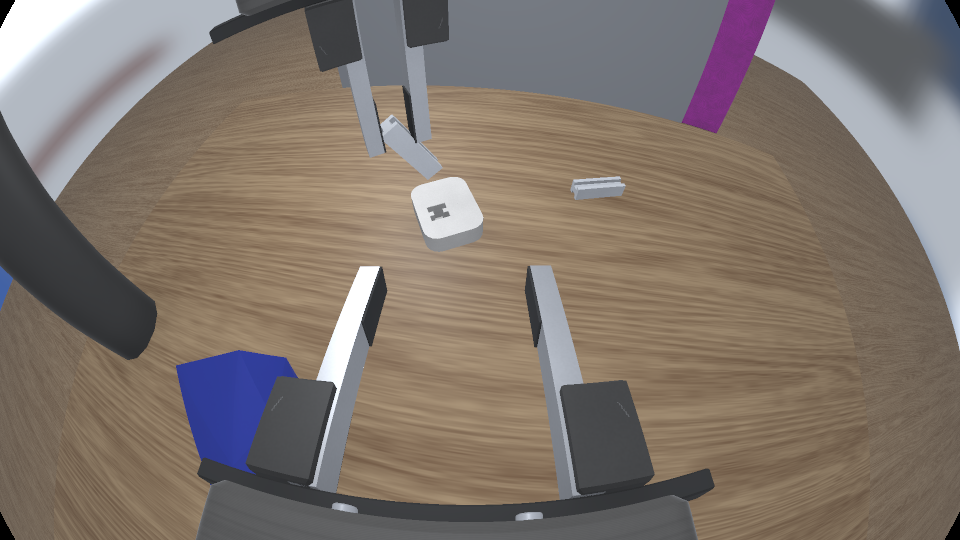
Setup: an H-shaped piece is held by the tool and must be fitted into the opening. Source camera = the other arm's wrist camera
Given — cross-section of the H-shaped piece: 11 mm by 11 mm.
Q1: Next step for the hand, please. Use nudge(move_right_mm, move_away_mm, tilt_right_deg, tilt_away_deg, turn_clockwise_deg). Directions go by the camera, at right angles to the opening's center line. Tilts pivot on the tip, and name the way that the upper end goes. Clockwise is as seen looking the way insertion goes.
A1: nudge(0.6, -1.8, 29, 8, 4)
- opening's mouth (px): (438, 211)
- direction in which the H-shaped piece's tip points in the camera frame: [0.45, 0.30, 0.84]
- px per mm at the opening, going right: 1.5
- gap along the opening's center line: 36 mm
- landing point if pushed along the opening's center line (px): (437, 209)
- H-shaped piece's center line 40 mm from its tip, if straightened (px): (425, 109)
